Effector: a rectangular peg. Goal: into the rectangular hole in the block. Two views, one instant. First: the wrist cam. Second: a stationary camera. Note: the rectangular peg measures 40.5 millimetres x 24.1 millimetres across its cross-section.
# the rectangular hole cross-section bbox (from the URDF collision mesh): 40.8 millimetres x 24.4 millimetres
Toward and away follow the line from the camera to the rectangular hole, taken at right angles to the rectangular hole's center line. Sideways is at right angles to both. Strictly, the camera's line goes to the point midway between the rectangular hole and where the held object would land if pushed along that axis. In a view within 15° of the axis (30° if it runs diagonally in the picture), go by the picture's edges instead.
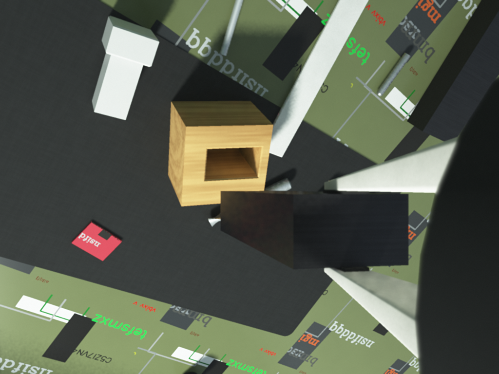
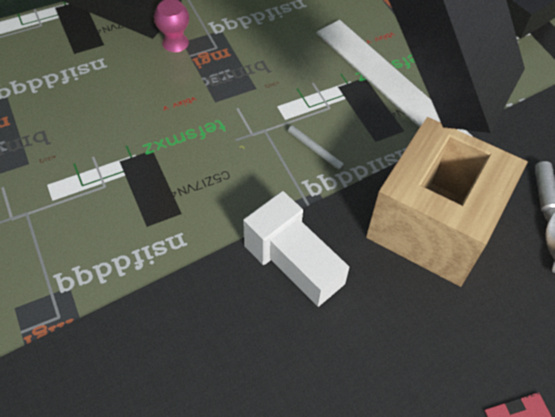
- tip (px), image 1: (253, 210)
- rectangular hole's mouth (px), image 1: (233, 163)
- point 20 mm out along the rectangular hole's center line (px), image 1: (242, 176)
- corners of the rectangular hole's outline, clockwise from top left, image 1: (207, 149), (262, 147), (258, 177), (205, 180)
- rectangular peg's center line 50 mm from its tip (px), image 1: (274, 214)
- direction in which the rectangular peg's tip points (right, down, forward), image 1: [-0.21, 0.00, 0.98]
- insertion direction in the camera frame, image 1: [-0.32, -0.48, 0.82]
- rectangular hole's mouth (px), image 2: (455, 168)
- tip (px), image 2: (483, 98)
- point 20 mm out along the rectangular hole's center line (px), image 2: (465, 146)
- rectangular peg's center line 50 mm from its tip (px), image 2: (454, 14)
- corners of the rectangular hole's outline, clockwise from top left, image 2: (450, 135), (489, 153), (461, 204), (420, 184)
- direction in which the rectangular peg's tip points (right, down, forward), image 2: [0.46, 0.59, 0.66]
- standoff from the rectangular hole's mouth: 65.1 mm
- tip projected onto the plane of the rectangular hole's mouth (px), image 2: (449, 178)
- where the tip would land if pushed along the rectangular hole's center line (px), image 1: (223, 163)
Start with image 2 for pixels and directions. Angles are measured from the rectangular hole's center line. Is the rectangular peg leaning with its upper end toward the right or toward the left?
Its upper end is leaning toward the left.
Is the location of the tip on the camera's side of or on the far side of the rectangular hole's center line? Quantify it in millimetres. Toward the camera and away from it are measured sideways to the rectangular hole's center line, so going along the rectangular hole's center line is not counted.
camera's side, 7.9 mm
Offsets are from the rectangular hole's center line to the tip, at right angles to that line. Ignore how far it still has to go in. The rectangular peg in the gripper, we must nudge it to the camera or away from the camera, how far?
Away from the camera, 7.9 mm.
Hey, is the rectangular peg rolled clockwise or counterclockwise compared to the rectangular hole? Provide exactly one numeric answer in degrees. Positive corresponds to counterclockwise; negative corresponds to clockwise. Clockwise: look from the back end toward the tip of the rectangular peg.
-2
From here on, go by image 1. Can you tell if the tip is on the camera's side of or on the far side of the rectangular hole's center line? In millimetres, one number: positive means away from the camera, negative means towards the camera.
-4.9
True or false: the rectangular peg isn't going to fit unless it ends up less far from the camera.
False
